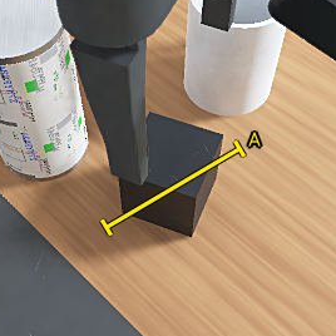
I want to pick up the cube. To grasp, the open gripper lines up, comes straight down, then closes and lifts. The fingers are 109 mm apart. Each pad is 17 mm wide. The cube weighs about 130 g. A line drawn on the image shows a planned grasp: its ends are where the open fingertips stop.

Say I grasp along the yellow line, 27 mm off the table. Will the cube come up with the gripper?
Yes
